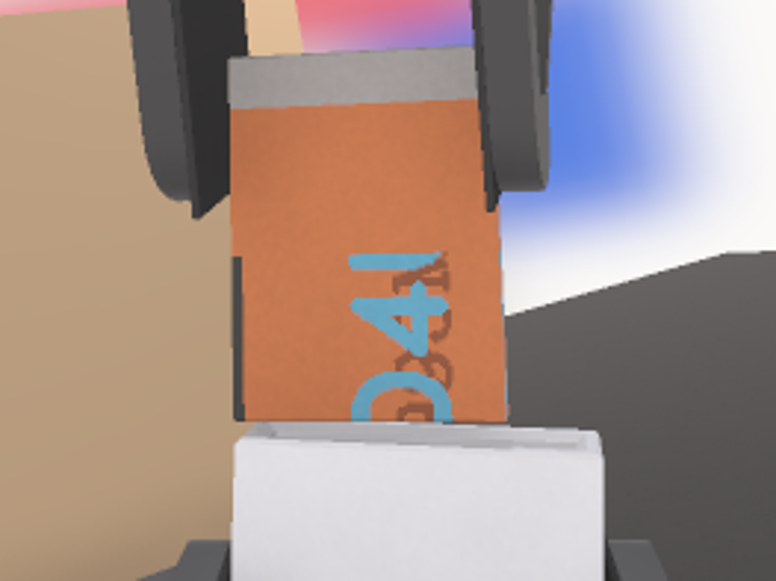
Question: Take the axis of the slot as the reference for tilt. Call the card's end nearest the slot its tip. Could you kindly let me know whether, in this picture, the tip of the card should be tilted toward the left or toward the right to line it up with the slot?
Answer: The tip should be tilted toward the left.
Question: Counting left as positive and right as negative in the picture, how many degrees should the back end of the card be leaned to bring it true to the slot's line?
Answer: -3°
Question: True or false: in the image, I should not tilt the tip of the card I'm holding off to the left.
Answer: False
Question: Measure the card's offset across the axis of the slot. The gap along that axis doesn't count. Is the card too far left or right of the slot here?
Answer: left
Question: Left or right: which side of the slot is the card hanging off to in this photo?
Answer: left
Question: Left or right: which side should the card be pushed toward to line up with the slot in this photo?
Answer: right
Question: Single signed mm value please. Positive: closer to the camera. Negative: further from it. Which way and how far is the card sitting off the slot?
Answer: -1.7
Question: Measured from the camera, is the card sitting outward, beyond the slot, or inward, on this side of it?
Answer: Outward
